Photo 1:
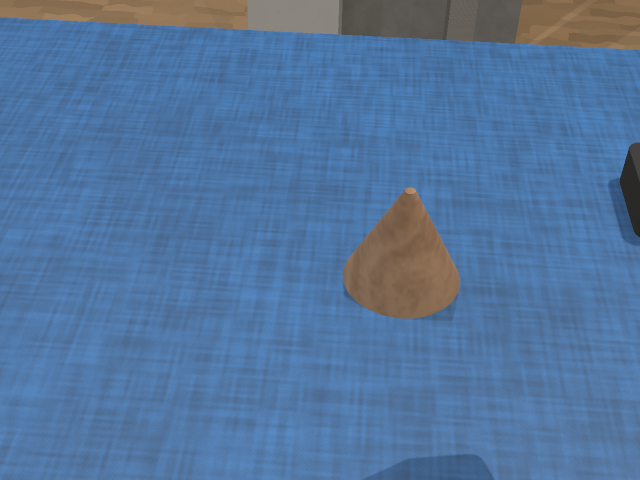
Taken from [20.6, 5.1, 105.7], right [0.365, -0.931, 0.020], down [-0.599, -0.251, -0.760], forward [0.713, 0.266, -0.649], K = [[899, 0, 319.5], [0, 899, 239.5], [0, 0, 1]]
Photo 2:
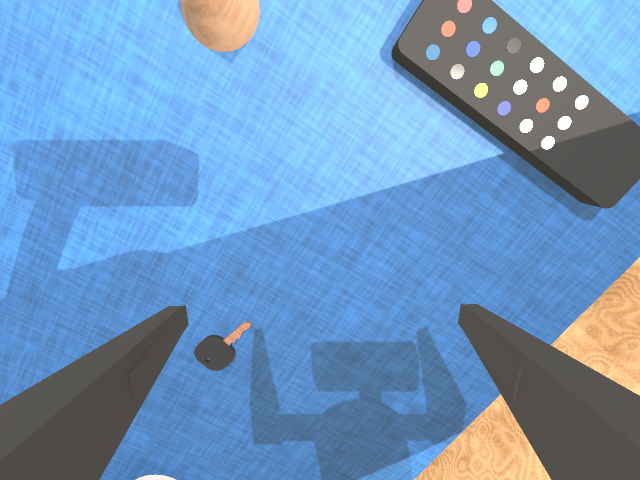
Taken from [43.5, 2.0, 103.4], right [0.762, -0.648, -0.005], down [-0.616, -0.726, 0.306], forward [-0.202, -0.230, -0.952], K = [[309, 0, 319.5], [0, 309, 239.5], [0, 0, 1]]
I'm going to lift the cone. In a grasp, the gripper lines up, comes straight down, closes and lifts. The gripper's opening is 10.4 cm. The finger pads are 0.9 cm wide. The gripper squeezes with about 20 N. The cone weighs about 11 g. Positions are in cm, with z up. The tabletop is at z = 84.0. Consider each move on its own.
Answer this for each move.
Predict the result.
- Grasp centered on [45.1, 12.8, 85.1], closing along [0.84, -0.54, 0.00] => The fingers miss it, and close on air.
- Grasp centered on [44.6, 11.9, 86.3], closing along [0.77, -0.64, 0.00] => The fingers miss it, and close on air.
